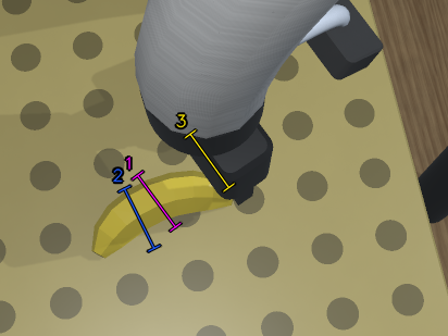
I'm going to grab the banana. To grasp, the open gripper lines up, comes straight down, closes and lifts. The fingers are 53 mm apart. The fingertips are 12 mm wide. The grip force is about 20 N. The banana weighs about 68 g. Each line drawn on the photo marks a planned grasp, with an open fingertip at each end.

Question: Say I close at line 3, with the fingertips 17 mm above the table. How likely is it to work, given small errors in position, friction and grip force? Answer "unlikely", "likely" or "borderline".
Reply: unlikely
